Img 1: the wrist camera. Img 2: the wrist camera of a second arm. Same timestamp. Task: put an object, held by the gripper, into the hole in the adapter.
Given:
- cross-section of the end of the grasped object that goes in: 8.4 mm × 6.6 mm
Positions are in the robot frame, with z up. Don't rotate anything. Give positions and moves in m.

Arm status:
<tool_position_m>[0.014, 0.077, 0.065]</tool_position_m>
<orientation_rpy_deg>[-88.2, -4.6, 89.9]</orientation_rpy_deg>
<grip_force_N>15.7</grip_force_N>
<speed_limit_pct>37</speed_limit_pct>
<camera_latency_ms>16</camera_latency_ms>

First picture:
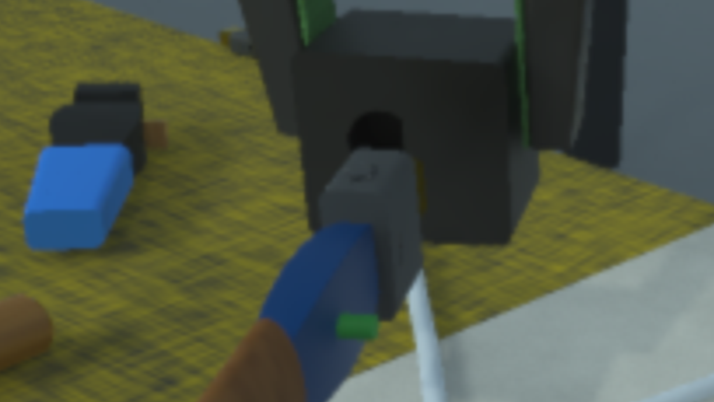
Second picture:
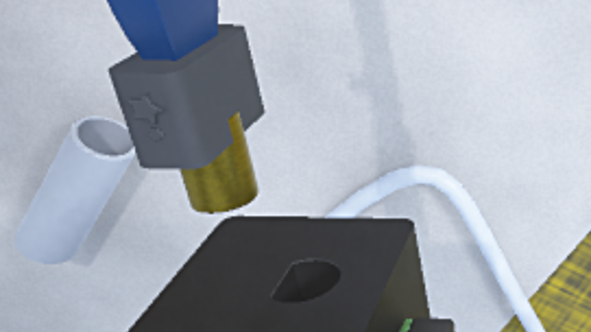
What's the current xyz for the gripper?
[0.014, 0.077, 0.065]
